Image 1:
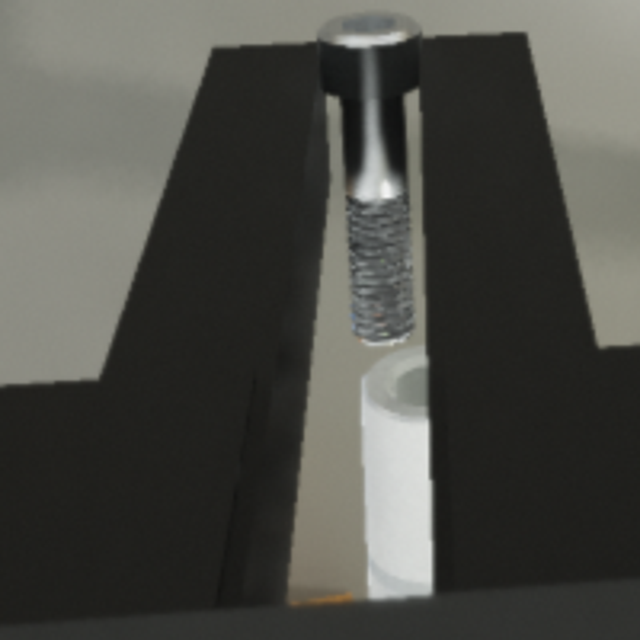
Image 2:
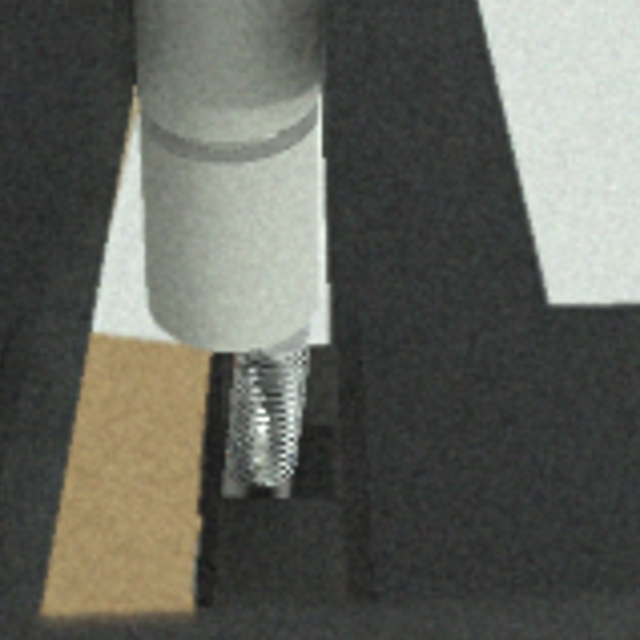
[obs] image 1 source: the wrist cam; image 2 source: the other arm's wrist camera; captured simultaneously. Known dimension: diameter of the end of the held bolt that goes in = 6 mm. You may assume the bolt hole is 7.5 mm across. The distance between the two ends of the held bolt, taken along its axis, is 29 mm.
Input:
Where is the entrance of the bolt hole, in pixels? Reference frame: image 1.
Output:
(432, 379)
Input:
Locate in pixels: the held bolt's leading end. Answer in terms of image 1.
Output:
(384, 332)
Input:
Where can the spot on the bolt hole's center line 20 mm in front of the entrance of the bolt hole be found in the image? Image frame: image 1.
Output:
(427, 189)
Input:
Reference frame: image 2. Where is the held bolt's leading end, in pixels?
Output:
(275, 331)
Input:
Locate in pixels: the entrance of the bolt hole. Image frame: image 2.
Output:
(234, 296)
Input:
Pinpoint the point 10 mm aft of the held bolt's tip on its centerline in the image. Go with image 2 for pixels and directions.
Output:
(264, 424)
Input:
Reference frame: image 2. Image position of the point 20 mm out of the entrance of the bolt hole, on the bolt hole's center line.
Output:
(238, 490)
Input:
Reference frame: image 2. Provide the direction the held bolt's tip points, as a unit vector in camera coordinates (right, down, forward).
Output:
[0.13, -0.88, -0.46]
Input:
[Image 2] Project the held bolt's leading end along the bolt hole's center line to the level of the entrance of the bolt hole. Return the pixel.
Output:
(274, 259)
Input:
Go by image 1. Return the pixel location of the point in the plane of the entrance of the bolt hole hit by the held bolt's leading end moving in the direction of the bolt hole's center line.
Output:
(386, 400)
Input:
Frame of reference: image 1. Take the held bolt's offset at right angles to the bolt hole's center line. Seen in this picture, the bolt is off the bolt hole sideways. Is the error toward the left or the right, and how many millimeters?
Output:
Toward the left, 4.3 mm
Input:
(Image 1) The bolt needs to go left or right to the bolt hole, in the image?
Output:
Right
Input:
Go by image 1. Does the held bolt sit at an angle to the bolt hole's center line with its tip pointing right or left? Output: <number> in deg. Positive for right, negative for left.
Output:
1
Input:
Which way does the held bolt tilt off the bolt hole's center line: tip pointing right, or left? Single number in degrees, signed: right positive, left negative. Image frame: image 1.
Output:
1
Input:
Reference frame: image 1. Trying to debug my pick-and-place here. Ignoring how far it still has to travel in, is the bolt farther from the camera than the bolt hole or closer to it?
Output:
Closer
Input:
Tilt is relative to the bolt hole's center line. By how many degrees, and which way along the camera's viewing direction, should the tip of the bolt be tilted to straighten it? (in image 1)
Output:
6° away from the camera
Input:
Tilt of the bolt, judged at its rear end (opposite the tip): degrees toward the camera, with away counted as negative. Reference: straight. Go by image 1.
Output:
-6°
